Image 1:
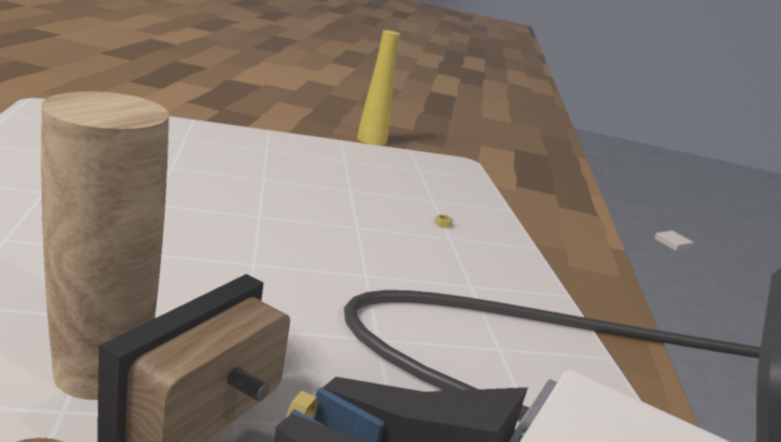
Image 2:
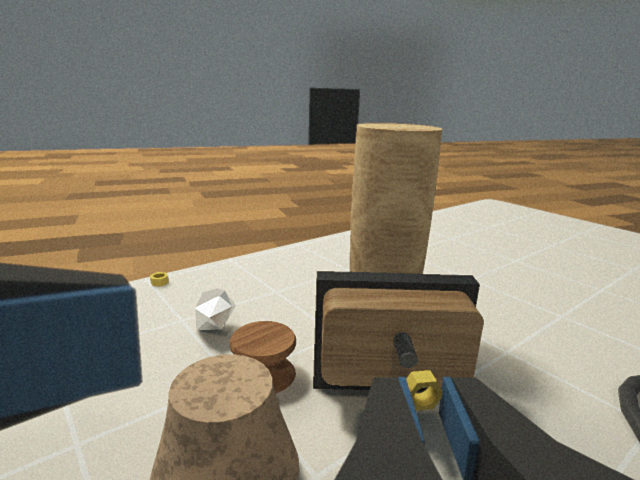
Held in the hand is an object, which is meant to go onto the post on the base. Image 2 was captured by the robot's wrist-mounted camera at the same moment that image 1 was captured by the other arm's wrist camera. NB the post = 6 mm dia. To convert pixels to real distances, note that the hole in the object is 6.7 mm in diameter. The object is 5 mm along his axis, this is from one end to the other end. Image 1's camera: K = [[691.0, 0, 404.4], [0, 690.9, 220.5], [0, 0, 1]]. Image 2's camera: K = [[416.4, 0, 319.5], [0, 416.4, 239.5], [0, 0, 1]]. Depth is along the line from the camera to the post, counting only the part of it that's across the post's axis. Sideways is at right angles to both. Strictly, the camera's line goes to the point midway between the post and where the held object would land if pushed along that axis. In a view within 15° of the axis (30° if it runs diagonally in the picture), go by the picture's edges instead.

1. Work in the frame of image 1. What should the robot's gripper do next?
Tilt the object's rear end 5.7° toward the bottom of the picture and 5.2° to the near side, pivoting on its leading end. Move the object 0.5 mm toward the bottom of the picture. Then slide it straight on.
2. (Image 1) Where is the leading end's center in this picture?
(294, 408)
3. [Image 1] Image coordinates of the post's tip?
(263, 393)
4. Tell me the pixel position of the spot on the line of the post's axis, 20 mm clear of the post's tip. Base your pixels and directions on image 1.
(317, 424)
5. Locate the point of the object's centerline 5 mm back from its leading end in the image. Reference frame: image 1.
(309, 415)
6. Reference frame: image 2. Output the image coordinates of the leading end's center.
(419, 384)
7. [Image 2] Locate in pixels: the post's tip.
(408, 361)
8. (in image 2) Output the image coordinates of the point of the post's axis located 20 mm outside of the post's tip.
(423, 406)
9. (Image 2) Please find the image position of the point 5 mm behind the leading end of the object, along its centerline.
(425, 396)
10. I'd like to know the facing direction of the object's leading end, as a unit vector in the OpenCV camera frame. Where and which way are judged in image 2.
[-0.13, -0.34, 0.93]
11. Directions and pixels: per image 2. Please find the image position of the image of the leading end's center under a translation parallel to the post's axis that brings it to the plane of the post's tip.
(411, 360)
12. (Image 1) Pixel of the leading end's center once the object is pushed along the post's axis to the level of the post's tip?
(265, 391)
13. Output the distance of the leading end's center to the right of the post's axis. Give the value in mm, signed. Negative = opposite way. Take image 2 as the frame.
0.7
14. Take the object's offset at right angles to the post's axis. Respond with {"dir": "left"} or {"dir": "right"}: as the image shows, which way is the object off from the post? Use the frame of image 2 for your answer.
{"dir": "right"}
